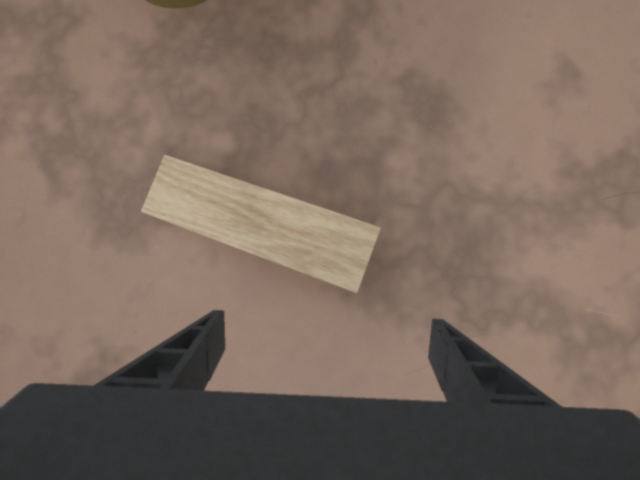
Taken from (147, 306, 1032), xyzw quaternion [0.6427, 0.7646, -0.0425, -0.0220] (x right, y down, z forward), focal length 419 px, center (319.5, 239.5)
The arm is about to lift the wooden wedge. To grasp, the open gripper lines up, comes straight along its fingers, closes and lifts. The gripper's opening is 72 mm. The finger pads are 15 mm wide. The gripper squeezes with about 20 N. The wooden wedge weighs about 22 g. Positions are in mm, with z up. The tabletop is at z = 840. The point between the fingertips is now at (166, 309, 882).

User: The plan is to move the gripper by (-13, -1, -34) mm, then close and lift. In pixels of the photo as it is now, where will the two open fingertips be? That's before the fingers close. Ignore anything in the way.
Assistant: (248, 291) and (413, 297)

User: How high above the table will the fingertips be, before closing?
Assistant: 8 mm

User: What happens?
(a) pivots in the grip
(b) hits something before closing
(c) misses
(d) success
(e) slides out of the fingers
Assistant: e

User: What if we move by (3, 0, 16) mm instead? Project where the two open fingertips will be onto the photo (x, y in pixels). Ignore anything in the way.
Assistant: (208, 345) and (439, 354)
